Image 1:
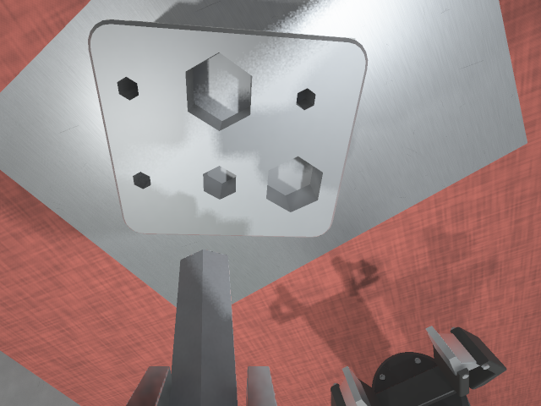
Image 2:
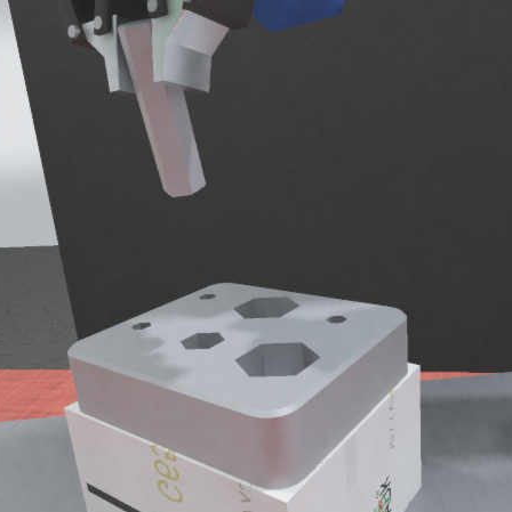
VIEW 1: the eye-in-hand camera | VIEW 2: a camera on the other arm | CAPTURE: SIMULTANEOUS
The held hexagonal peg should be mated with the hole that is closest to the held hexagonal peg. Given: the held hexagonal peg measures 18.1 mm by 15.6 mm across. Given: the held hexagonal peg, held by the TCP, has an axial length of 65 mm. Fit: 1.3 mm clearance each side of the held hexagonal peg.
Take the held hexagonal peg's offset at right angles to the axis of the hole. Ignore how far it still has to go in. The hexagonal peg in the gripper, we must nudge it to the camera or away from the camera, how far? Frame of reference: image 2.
To the camera, 1.2 mm.
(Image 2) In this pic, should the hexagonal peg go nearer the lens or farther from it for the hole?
Nearer
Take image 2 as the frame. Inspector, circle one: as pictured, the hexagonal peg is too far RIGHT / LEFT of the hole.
Right
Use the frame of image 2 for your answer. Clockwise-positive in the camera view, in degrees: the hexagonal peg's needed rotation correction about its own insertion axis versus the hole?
3°
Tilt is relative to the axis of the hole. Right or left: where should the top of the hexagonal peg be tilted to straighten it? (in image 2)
right
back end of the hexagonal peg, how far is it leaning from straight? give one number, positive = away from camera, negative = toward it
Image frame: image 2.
-14°
